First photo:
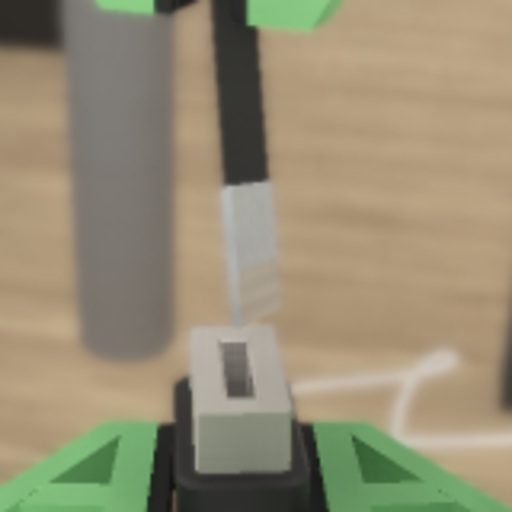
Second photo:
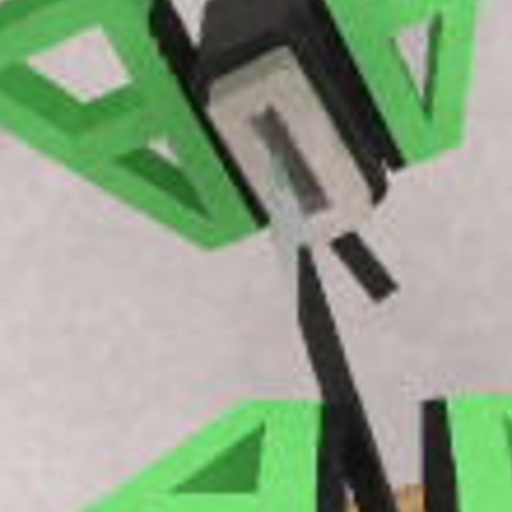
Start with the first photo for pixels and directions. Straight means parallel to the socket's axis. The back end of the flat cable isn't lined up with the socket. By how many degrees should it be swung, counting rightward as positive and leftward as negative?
+5°
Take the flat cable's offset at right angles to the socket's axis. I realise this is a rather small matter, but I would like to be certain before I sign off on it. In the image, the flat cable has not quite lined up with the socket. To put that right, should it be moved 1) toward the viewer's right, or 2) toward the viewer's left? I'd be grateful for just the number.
2
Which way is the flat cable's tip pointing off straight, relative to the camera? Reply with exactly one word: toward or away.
toward
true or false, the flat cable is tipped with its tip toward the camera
true
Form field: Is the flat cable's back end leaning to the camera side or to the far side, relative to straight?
The back end leans 17° to the far side.
